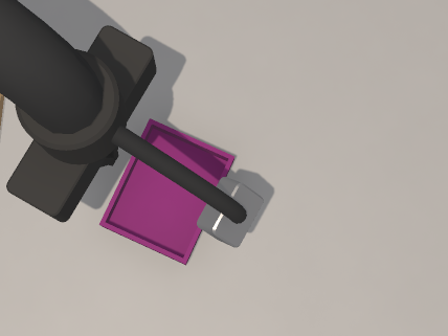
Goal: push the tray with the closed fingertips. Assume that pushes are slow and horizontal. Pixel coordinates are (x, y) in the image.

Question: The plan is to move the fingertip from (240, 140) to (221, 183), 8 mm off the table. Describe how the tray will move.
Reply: It slides, and turns clockwise by about 15° (seen from above).
